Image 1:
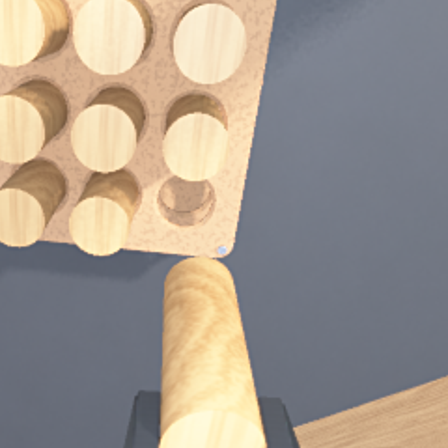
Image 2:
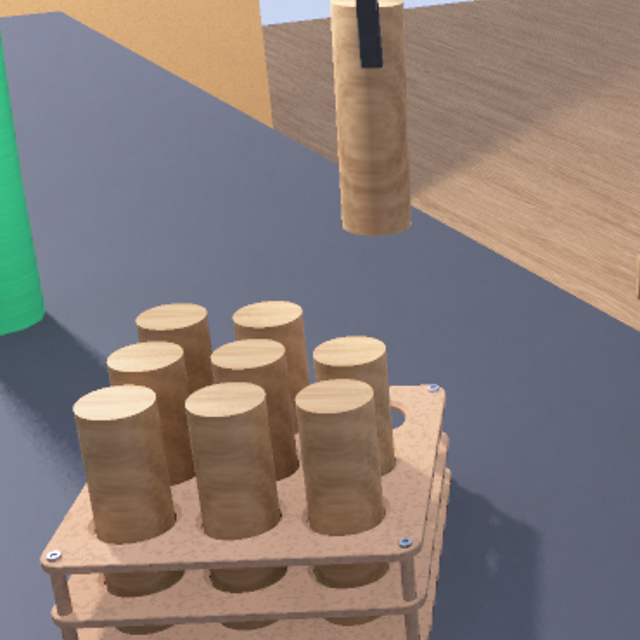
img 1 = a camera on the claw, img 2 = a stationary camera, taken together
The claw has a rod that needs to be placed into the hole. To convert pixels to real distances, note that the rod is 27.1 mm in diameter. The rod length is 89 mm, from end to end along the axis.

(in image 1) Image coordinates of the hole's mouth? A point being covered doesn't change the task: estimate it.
(184, 201)
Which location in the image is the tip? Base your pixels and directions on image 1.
(198, 288)
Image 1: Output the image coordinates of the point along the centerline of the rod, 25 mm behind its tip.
(201, 321)
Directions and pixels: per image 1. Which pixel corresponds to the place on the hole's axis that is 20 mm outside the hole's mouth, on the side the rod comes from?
(184, 214)
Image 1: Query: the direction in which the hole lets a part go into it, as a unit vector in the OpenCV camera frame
[0.08, -0.49, 0.87]
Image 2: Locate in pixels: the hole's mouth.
(371, 416)
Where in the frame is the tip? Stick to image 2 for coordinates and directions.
(377, 224)
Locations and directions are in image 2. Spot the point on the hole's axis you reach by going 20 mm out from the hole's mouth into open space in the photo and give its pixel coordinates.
(367, 373)
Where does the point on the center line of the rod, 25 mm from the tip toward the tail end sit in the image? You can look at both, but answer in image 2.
(374, 164)
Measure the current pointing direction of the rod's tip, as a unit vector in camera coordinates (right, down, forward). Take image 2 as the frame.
[-0.04, 0.93, 0.37]
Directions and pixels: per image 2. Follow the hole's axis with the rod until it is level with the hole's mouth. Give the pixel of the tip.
(392, 408)
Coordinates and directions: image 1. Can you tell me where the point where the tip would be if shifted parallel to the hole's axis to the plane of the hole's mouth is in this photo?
(194, 217)
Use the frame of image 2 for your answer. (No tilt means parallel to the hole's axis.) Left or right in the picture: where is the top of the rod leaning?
Right
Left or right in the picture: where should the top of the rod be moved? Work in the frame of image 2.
Left
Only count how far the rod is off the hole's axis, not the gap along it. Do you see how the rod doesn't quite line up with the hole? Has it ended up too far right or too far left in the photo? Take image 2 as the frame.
It's ended up too far right.
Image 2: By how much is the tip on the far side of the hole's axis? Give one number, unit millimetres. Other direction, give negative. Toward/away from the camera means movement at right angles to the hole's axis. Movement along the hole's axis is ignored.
5.1
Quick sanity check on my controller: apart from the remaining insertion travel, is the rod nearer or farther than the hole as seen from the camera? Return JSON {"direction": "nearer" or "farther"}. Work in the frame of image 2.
{"direction": "farther"}
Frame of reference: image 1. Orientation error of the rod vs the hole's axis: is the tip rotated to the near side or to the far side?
Near side
